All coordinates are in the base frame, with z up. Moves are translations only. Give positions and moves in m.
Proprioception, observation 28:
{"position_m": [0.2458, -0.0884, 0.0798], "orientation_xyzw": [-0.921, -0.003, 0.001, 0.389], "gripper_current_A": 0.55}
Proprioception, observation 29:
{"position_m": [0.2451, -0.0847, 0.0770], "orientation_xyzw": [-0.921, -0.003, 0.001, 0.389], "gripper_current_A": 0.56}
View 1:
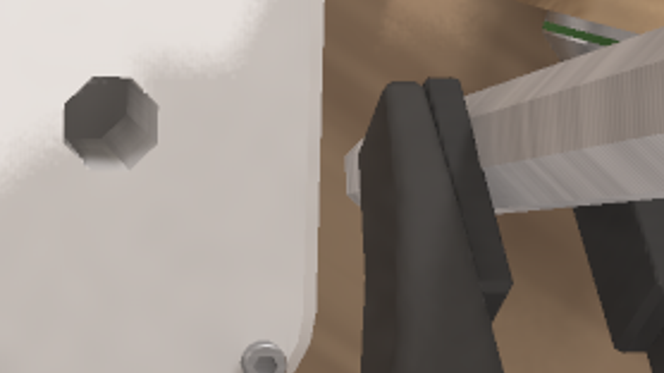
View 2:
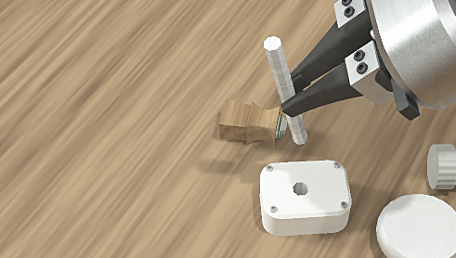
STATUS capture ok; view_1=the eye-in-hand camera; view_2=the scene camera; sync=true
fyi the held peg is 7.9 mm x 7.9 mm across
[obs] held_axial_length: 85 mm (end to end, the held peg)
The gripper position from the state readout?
[0.2451, -0.0847, 0.0770]
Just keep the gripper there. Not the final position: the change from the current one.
[0.0000, 0.0000, 0.0000]
